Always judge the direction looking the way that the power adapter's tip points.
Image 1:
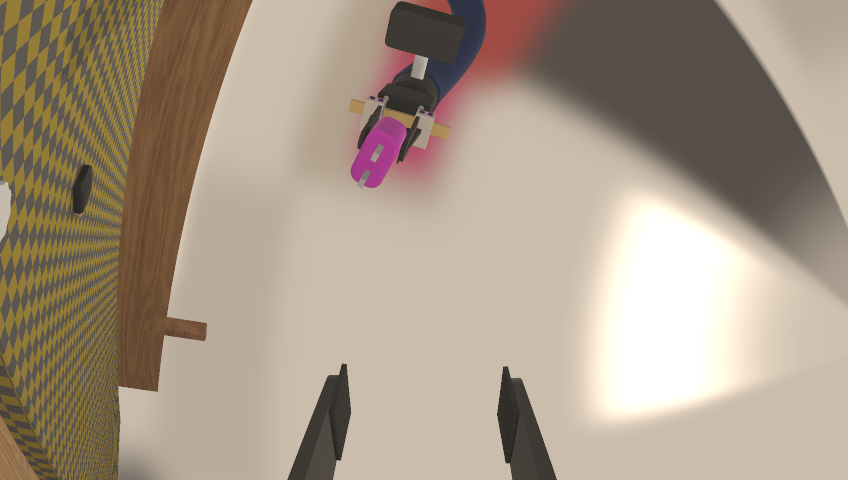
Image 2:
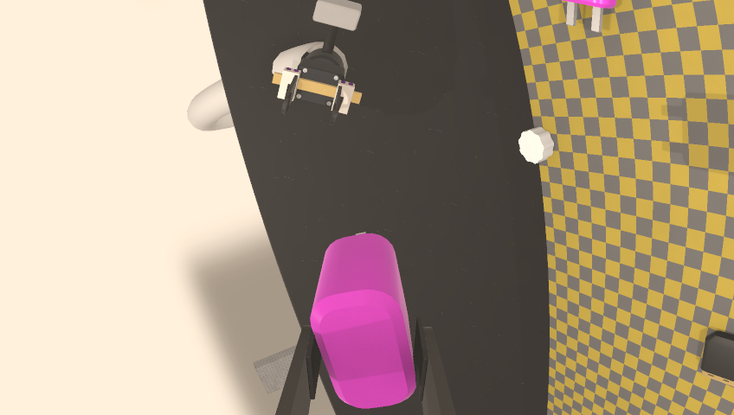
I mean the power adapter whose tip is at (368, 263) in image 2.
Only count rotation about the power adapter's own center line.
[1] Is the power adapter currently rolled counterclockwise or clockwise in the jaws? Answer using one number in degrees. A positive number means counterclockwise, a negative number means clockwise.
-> 13
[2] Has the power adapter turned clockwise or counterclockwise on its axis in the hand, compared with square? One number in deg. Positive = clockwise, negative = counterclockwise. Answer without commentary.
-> -13
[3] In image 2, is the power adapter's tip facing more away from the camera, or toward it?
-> Away
